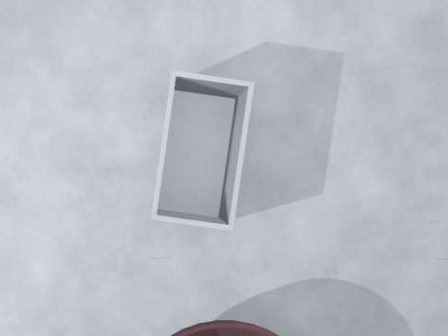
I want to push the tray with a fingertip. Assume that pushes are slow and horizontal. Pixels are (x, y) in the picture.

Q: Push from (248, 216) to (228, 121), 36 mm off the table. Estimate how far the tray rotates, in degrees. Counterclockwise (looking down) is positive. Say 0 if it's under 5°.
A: 10
